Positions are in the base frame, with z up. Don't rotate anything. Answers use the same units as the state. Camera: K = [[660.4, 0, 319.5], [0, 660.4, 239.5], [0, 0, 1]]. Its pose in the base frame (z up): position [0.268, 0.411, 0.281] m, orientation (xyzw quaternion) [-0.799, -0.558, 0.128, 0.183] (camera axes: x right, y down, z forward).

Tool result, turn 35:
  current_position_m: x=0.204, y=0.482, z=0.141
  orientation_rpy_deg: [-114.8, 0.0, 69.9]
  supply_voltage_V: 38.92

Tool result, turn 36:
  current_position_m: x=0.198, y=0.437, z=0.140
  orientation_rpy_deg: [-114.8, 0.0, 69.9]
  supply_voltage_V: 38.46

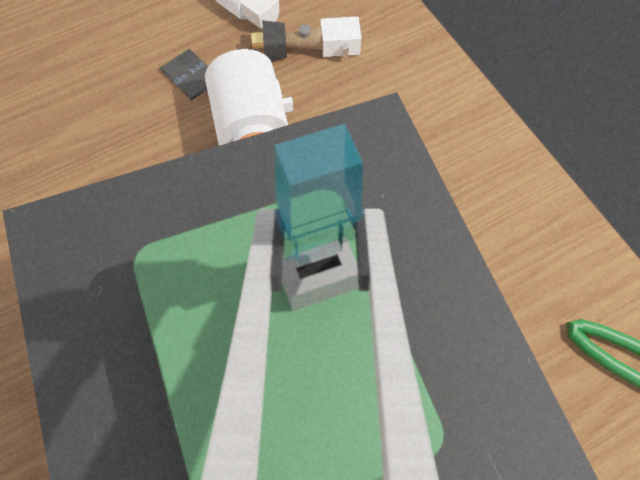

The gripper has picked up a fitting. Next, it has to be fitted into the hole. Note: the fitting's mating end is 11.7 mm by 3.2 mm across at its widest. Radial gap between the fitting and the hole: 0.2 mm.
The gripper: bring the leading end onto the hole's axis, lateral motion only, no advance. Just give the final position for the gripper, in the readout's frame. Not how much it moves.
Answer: x=0.198, y=0.437, z=0.140

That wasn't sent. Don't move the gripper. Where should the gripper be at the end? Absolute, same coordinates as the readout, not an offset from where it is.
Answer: x=0.198, y=0.437, z=0.140

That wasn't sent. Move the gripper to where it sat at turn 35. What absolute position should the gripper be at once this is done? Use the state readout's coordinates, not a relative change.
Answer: x=0.204, y=0.482, z=0.141
